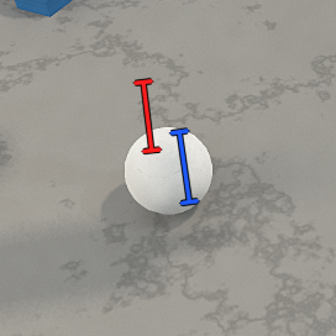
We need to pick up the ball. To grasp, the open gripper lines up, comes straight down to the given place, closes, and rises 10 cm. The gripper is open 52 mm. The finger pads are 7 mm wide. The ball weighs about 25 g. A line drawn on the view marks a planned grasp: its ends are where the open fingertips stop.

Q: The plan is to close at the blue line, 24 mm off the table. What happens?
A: It's held firmly, and lifts cleanly.
